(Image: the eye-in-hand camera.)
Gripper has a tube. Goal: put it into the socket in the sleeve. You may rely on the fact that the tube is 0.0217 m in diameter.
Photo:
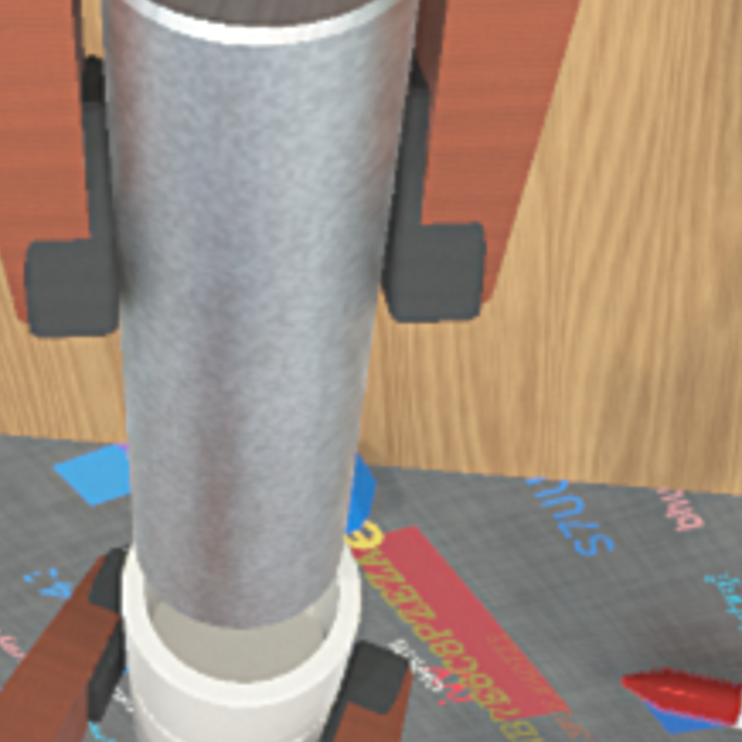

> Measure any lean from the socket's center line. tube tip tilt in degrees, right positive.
2
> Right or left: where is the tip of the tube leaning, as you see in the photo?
right
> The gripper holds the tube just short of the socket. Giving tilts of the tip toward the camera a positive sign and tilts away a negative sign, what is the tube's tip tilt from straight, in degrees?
+10°
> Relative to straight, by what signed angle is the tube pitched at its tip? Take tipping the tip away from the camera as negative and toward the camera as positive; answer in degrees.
+10°
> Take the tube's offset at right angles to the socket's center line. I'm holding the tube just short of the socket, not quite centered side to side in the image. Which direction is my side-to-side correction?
Rightward.
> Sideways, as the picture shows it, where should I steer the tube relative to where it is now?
Further right
